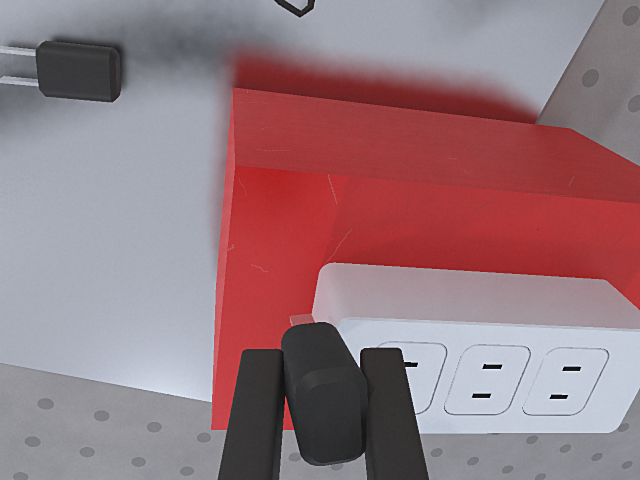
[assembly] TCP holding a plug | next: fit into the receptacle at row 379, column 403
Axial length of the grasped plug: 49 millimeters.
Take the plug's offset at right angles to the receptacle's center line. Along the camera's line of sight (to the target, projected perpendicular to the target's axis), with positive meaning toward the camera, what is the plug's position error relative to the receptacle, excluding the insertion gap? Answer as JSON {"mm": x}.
{"mm": 30.5}
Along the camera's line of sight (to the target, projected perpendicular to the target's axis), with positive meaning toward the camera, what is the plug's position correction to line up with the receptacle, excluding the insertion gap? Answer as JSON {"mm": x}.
{"mm": -30.5}
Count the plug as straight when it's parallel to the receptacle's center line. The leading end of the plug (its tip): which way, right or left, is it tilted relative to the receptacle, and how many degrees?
Left, 6°
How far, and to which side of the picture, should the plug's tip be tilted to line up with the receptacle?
6° to the right
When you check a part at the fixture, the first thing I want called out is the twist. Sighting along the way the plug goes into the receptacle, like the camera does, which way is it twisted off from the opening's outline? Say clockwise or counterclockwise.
counterclockwise
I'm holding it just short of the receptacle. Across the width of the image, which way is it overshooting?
To the left.
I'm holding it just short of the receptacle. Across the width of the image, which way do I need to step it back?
To the right.
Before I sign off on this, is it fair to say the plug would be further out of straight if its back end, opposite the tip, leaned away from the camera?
No
